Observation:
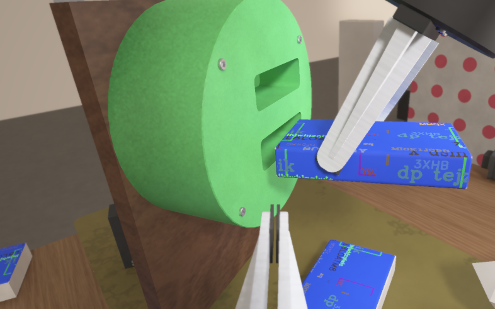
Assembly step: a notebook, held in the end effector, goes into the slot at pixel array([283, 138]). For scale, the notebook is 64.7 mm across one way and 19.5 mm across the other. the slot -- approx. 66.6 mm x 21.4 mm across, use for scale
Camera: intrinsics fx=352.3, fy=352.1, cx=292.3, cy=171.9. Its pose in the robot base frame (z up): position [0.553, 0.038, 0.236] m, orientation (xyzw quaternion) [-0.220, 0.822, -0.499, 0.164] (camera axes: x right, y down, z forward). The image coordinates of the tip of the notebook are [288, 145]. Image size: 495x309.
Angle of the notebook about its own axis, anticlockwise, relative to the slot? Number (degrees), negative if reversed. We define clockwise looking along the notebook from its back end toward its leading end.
-4
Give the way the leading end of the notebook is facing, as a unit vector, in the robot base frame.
[0.95, 0.32, 0.00]
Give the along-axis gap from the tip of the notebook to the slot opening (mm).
10.6
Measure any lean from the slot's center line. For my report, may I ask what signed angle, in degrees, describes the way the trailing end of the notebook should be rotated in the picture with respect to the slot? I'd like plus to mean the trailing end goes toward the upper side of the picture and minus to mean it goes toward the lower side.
-4°
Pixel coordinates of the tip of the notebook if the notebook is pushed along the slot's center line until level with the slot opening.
[274, 143]
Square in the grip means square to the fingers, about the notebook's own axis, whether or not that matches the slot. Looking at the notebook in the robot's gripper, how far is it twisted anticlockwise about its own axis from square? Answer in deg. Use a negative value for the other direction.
5
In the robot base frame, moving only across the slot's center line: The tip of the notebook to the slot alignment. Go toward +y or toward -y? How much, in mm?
14.4 mm -y
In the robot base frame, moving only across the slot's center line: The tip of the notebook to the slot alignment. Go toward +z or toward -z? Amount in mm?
2.3 mm -z
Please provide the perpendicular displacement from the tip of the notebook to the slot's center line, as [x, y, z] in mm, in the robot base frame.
[2.1, -14.4, -2.3]
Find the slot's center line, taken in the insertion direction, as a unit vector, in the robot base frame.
[0.99, 0.14, 0.00]
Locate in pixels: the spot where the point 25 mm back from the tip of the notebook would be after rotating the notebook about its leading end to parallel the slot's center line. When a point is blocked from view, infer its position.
[325, 149]
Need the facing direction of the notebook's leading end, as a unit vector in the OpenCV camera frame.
[-0.97, -0.06, 0.23]
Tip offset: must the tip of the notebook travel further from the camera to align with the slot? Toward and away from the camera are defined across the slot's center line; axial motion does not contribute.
yes
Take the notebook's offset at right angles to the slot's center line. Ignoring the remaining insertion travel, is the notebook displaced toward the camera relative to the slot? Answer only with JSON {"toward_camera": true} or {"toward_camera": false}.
{"toward_camera": true}
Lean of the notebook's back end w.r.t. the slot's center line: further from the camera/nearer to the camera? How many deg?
9° further
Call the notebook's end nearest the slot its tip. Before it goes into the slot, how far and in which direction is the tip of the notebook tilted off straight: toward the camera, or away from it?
9° toward the camera
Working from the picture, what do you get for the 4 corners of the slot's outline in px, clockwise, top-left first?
[260, 141], [301, 110], [302, 136], [263, 172]
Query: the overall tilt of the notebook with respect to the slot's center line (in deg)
10
